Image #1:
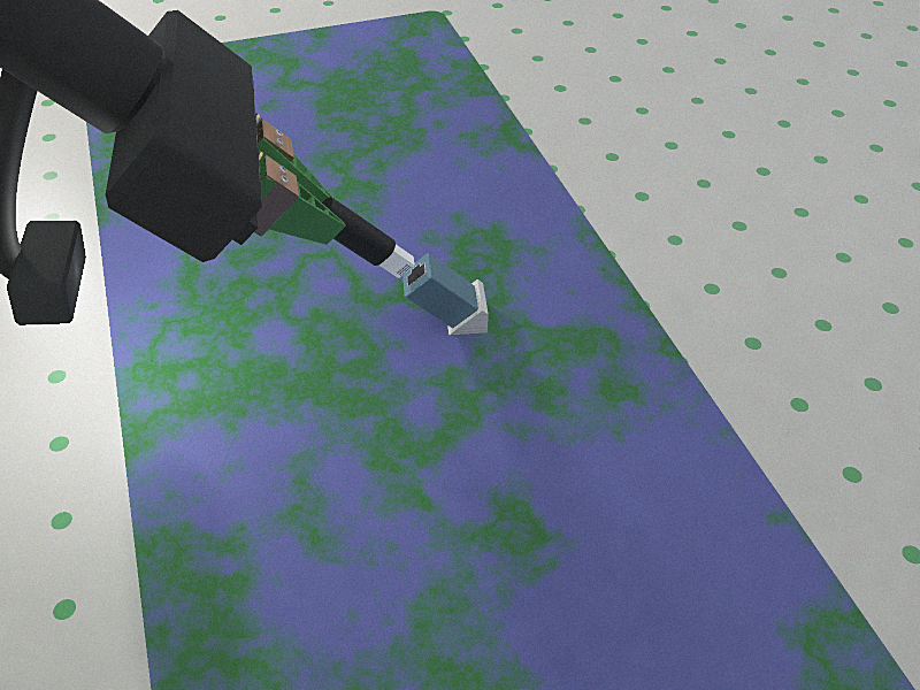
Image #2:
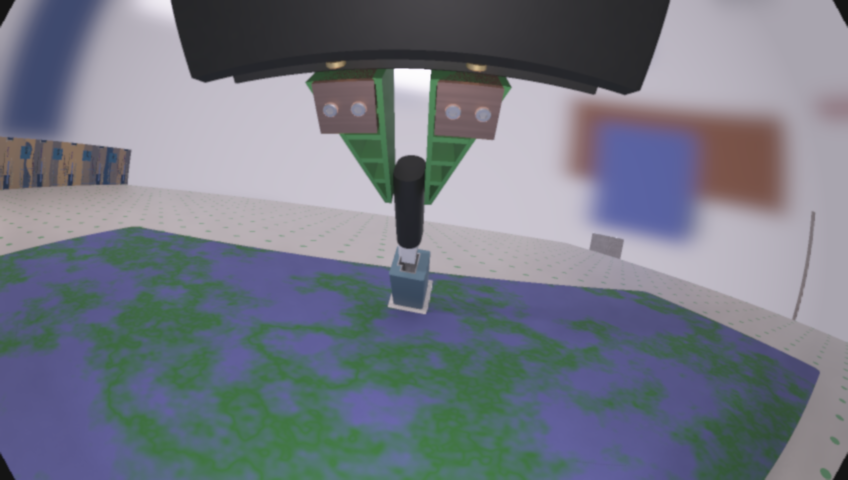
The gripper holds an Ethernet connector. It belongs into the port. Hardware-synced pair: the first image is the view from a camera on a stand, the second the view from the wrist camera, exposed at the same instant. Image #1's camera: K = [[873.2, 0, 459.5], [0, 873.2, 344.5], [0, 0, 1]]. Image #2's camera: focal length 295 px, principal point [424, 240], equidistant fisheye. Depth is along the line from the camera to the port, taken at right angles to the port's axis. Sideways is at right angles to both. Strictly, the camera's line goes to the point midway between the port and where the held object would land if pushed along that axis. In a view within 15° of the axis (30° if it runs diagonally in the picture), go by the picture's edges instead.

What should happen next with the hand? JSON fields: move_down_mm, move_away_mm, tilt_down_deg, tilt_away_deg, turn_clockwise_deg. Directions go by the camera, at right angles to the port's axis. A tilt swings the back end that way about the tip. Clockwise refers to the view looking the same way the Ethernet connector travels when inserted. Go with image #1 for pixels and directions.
{"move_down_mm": 0.1, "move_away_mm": 0.2, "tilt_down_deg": 0, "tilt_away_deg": 0, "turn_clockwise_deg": 1}
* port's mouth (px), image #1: [416, 274]
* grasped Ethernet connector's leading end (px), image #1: [406, 267]
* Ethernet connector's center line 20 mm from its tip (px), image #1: [377, 248]
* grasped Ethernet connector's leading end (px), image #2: [410, 253]
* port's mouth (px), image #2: [410, 262]
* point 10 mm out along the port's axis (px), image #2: [410, 250]
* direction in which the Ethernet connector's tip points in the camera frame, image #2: [-0.03, 0.62, 0.79]
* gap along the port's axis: 7.2 mm
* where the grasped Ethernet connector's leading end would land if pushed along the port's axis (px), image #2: [410, 261]
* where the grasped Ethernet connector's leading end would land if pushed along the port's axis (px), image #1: [416, 274]
